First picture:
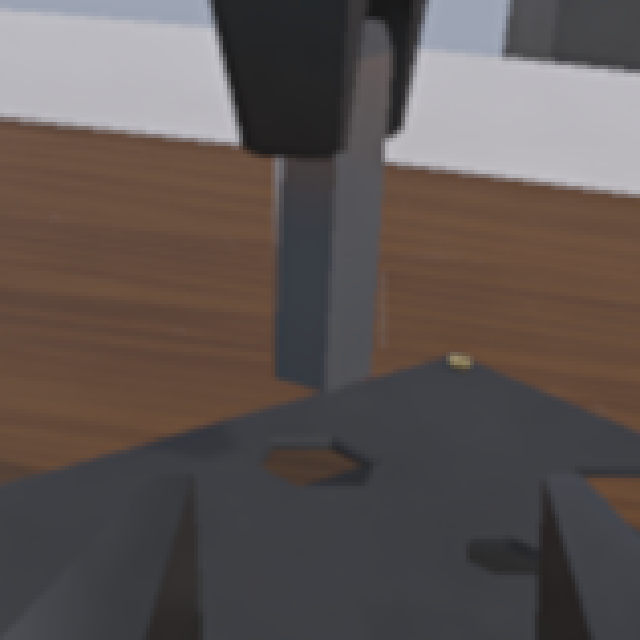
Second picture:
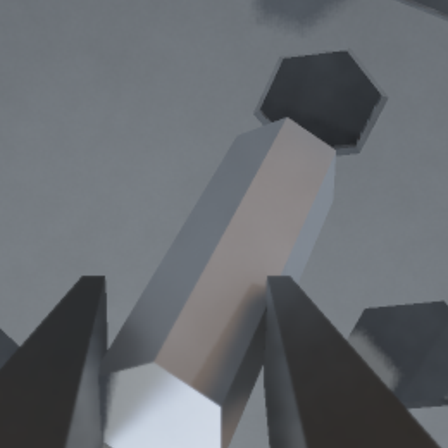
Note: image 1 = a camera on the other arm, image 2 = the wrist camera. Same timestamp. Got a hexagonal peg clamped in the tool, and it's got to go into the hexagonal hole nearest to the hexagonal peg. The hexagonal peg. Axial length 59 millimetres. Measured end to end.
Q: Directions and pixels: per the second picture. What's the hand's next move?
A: Swing the hexagonal peg's back end 15.5° right, pivoting on its leading end. Twist it 21.1° clockwise, as seen from its back end. Move the hexagonal peg 6.4 mm right. Then guide it straight in.
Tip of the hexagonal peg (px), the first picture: (319, 360)
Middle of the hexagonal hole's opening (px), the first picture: (316, 461)
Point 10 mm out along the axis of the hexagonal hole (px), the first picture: (322, 407)
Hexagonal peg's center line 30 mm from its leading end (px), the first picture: (327, 205)
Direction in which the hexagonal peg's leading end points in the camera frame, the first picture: [-0.05, 0.79, 0.61]
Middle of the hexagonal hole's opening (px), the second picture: (320, 105)
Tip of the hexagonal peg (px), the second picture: (285, 168)
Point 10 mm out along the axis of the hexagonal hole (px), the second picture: (323, 132)
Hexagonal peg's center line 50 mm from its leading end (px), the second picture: (181, 371)
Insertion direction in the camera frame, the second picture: [0.06, -0.52, 0.85]
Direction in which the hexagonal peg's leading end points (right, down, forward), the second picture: [0.32, -0.53, 0.78]
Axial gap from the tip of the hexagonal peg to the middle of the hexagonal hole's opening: 20.9 mm
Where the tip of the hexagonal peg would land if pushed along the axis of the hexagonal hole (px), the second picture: (283, 109)
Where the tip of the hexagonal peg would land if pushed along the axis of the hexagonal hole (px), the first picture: (306, 475)
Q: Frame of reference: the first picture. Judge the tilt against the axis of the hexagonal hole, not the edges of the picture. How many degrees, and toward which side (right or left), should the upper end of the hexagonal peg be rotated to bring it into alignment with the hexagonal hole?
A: 3.1° to the right
